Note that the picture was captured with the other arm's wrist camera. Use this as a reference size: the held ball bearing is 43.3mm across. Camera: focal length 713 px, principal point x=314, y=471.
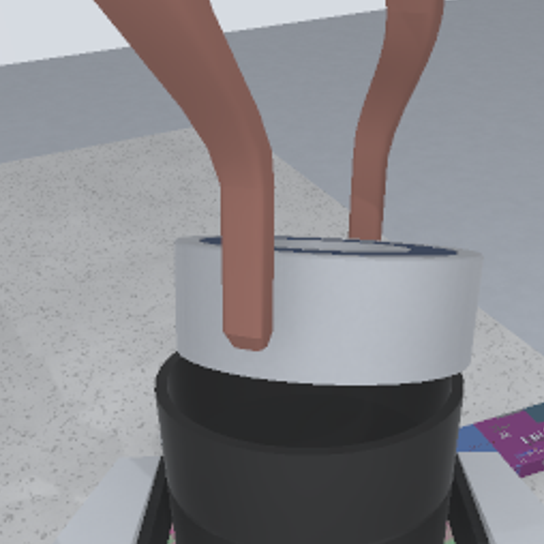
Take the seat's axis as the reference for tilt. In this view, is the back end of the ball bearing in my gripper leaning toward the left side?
No
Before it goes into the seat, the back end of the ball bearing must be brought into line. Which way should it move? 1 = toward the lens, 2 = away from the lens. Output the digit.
1
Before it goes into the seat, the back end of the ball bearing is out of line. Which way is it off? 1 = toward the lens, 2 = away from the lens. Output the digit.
2
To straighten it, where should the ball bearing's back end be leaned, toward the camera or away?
It should be leaned toward the camera.
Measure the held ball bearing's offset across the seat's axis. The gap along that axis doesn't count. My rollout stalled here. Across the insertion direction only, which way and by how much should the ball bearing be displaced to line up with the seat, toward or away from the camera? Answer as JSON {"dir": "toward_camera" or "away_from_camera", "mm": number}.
{"dir": "away_from_camera", "mm": 2.7}
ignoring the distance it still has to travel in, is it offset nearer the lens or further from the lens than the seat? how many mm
nearer the lens, 2.7 mm
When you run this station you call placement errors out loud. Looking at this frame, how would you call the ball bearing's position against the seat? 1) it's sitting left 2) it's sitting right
2
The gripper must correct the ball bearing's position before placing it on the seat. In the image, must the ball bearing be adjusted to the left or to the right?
To the left
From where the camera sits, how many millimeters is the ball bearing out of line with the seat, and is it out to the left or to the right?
2.1 mm, to the right
